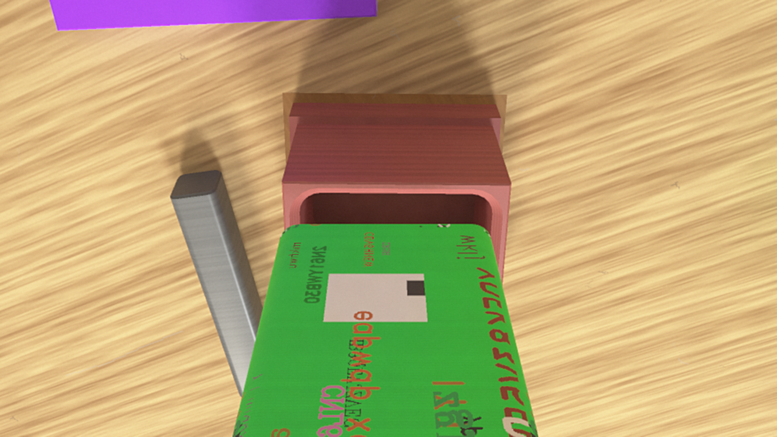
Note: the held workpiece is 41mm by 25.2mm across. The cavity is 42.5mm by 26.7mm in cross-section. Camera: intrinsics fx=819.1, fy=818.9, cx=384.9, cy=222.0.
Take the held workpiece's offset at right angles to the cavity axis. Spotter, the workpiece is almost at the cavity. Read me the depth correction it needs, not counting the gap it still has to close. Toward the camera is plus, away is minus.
-4.8 mm

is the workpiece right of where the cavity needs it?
no

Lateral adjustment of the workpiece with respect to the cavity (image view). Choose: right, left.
Right

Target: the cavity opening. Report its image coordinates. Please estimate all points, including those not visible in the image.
(395, 251)

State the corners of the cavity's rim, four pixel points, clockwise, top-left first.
(297, 196), (495, 198), (486, 302), (302, 301)

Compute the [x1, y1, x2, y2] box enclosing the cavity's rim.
[297, 196, 495, 302]

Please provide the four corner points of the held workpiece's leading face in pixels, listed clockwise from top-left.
(283, 226), (487, 226), (480, 327), (290, 327)

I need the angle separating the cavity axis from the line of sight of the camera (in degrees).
29

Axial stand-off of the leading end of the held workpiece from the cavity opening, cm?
1.94 cm

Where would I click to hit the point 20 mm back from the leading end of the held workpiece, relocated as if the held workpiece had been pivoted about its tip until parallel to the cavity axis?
(385, 336)

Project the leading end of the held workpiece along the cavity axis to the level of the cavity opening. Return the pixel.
(385, 232)
